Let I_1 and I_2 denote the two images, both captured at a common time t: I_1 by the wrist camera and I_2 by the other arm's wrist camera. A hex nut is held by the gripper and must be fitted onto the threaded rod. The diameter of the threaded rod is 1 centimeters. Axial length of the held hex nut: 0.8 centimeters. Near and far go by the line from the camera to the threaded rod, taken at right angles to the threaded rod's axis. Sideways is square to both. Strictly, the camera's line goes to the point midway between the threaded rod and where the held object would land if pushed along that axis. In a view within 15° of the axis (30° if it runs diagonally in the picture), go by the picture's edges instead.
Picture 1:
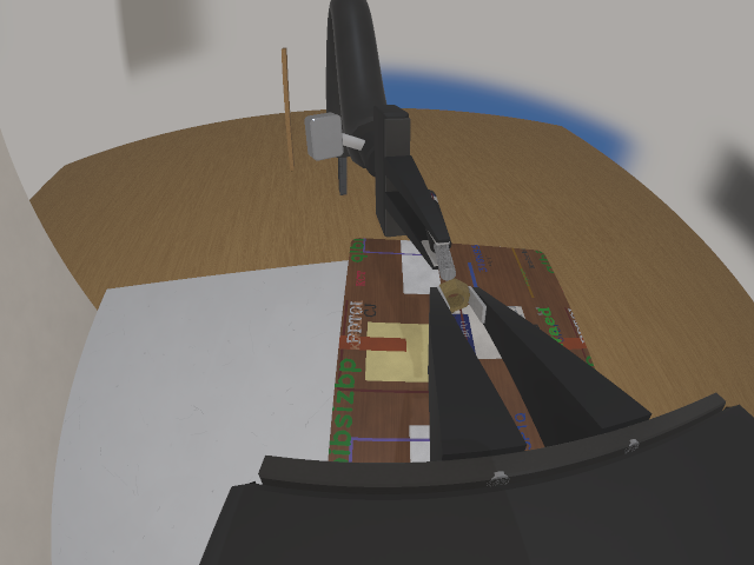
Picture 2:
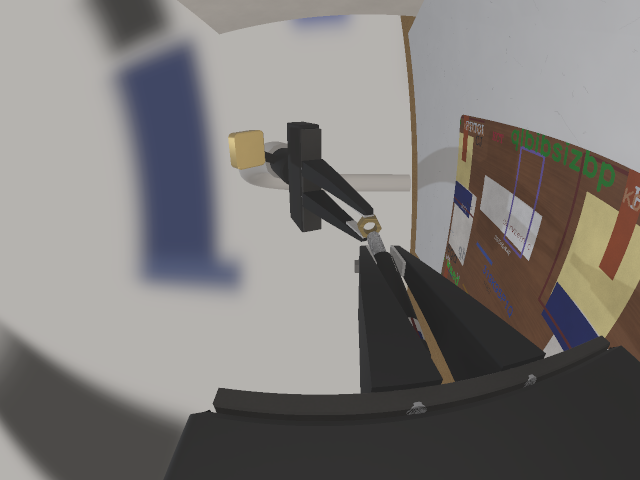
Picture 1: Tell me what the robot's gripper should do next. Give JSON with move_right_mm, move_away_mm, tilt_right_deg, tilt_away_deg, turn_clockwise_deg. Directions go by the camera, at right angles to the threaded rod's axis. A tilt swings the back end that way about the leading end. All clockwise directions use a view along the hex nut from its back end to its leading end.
{"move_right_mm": 0.0, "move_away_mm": 0.0, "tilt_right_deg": 0, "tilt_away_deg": 0, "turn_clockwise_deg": 0}
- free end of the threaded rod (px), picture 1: (448, 274)
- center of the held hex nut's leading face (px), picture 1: (452, 290)
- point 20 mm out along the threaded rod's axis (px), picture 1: (454, 297)
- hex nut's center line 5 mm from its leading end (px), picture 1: (453, 296)
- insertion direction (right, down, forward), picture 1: [0.01, -0.64, 0.77]
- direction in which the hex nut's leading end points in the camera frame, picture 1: [0.01, -0.64, 0.77]
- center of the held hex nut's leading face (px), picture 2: (370, 228)
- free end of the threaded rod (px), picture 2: (373, 237)
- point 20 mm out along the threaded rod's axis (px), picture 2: (368, 225)
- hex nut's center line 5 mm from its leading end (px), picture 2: (369, 225)
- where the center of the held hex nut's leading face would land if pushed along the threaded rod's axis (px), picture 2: (373, 237)
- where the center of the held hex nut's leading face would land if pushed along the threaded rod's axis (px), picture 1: (448, 274)
